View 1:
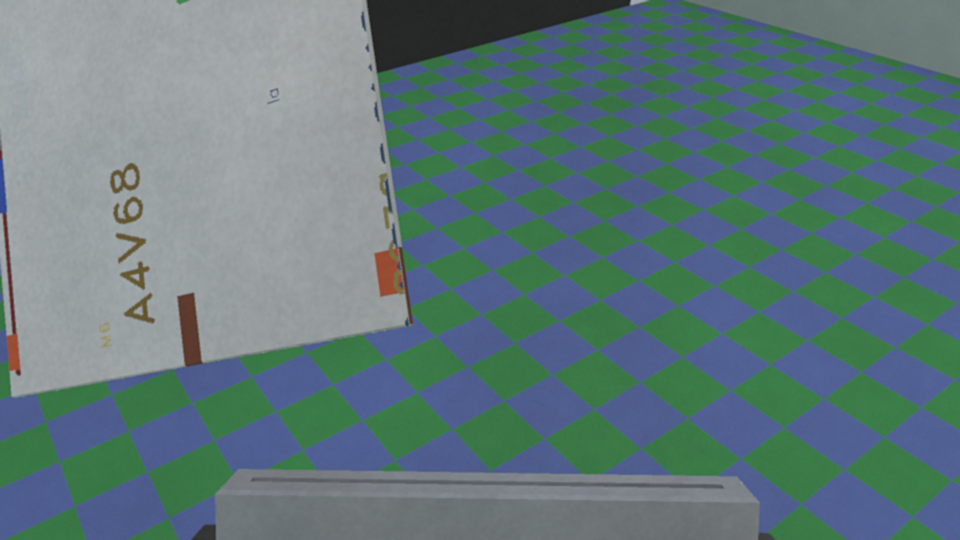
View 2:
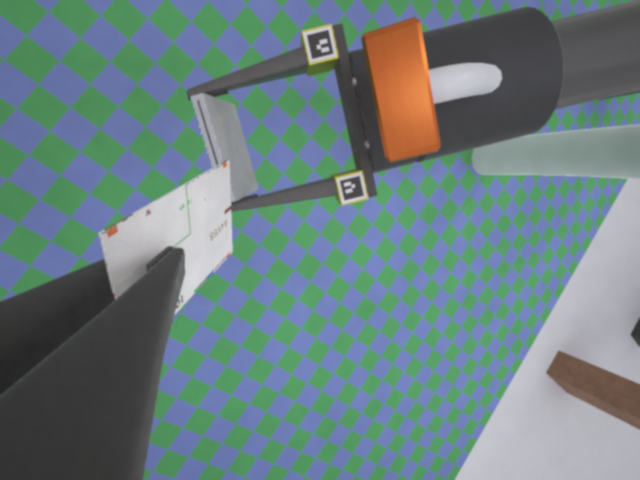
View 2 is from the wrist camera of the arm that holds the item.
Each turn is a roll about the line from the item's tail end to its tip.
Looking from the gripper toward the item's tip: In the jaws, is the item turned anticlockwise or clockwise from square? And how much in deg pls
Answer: 0°
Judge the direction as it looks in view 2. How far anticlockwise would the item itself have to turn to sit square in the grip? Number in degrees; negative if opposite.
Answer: 0
